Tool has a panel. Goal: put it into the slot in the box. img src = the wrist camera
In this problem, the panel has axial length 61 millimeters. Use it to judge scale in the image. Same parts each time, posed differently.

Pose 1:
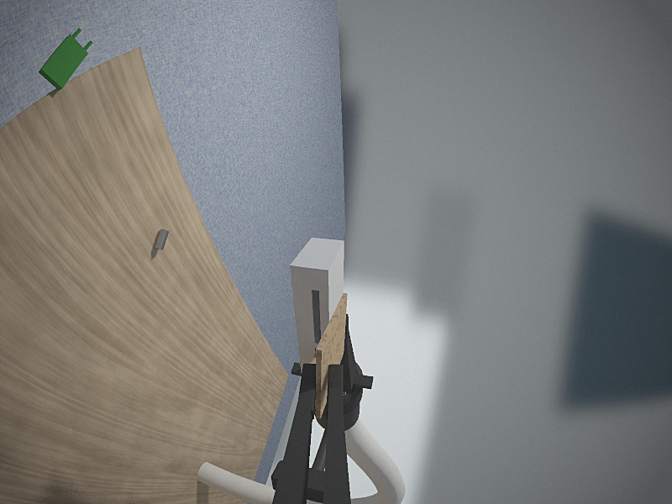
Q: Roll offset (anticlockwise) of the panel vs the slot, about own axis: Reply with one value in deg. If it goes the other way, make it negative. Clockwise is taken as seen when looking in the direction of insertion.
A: 0
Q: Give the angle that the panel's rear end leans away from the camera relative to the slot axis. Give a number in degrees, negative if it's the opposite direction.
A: -10
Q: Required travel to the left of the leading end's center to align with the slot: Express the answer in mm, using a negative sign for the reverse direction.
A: 17.9
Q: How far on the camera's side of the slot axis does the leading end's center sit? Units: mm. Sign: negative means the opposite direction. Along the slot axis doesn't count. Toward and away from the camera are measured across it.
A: 10.2
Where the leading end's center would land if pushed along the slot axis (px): (345, 318)

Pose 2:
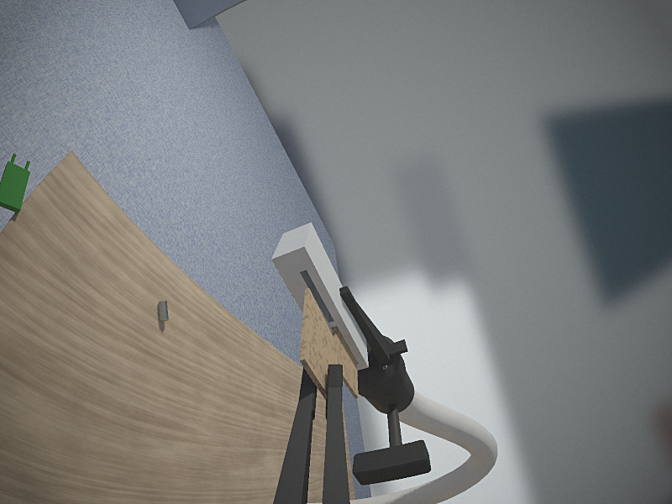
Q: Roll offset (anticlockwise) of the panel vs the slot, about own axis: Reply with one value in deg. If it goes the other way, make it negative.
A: -3
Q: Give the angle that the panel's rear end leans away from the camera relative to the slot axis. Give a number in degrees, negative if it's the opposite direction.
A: -4
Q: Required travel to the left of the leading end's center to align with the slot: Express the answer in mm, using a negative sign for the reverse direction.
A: 3.7
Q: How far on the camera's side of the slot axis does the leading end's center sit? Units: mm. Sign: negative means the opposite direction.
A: 2.3
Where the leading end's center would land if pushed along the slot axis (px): (323, 296)

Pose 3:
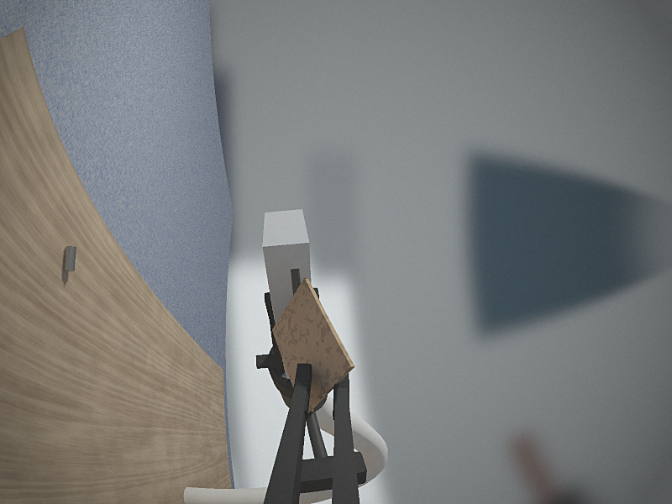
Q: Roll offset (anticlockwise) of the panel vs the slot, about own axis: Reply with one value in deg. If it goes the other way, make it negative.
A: -31
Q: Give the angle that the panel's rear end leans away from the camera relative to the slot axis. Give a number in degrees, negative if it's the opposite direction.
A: 6
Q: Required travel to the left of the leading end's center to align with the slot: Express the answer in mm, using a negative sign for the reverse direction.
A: -5.8
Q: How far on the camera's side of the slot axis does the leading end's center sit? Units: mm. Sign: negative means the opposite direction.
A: -1.5
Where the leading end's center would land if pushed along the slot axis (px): (288, 303)

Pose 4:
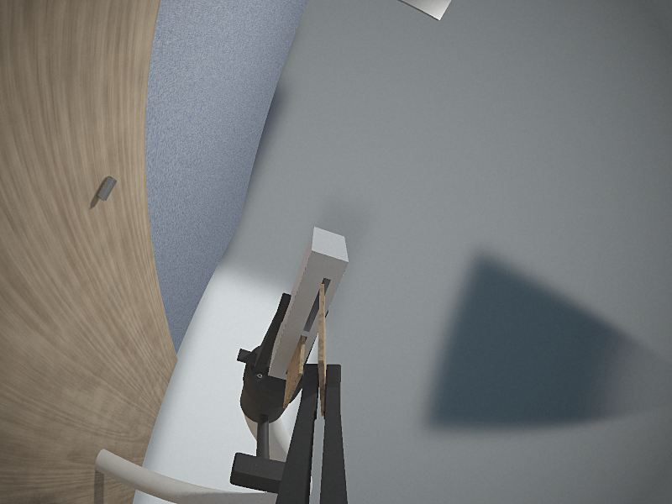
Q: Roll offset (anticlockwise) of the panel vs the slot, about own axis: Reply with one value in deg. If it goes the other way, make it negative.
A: 20
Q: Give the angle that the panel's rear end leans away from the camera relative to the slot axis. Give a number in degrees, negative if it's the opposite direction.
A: 1
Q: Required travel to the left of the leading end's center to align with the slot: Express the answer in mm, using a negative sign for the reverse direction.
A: 4.6
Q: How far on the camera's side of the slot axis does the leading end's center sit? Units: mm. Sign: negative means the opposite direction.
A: 7.0
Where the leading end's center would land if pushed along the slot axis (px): (322, 298)

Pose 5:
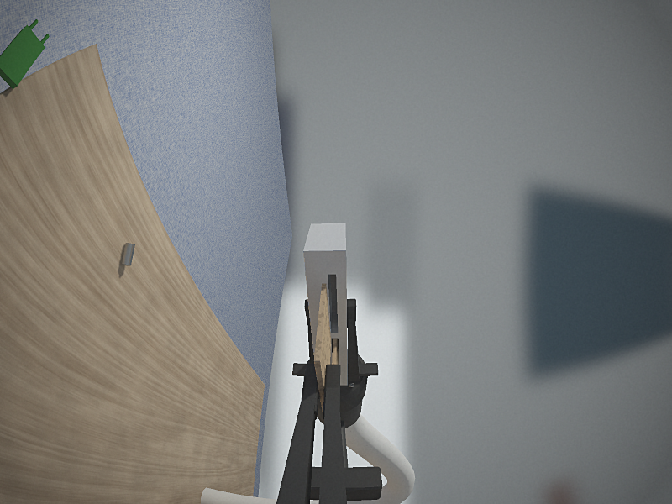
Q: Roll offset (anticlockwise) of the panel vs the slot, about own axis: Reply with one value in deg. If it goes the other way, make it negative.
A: 1
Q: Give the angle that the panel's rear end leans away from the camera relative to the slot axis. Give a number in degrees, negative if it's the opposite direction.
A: 0
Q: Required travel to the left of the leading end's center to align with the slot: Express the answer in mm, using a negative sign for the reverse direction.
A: -3.9
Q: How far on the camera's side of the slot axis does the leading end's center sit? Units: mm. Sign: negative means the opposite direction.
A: -1.2
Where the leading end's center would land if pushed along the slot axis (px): (327, 307)

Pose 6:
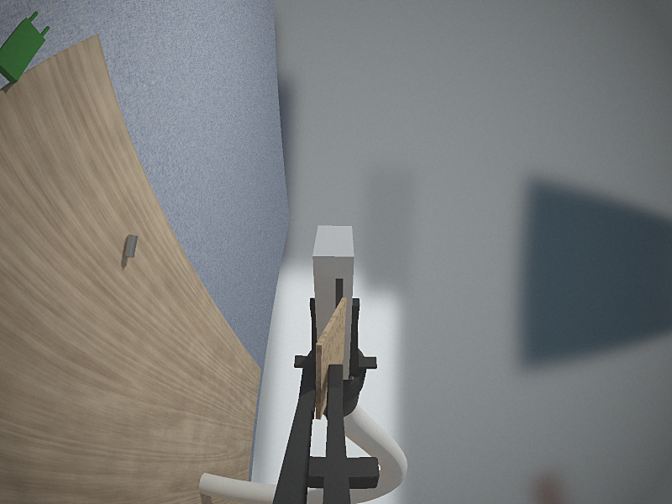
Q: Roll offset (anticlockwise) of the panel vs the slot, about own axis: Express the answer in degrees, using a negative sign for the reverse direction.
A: 0
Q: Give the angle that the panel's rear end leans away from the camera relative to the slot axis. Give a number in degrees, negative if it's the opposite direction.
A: -18
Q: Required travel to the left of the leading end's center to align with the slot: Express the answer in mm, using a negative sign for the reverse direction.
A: 2.7
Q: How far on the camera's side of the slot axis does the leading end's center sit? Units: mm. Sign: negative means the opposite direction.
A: -6.2
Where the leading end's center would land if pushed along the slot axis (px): (342, 314)

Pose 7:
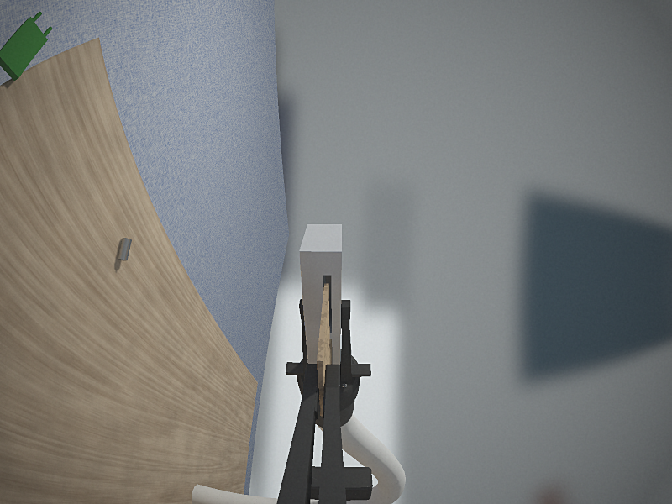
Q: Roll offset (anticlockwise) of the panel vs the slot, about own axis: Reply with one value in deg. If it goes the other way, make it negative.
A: 0
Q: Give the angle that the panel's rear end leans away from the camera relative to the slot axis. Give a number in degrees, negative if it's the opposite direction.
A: 0
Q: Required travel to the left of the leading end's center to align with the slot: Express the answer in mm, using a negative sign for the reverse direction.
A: 0.0
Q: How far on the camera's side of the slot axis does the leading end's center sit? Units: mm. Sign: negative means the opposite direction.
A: 0.0
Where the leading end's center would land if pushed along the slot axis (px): (327, 306)

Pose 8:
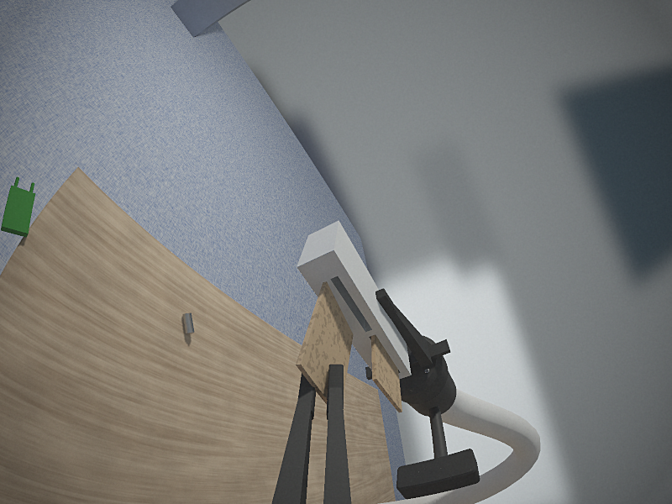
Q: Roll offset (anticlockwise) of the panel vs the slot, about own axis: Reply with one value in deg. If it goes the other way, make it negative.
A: -7
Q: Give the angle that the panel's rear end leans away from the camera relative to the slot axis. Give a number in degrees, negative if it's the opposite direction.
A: 3
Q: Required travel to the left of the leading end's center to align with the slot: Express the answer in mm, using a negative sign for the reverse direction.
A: -8.3
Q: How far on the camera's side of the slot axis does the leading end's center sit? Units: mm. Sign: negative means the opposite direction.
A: -2.0
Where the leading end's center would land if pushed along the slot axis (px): (339, 307)
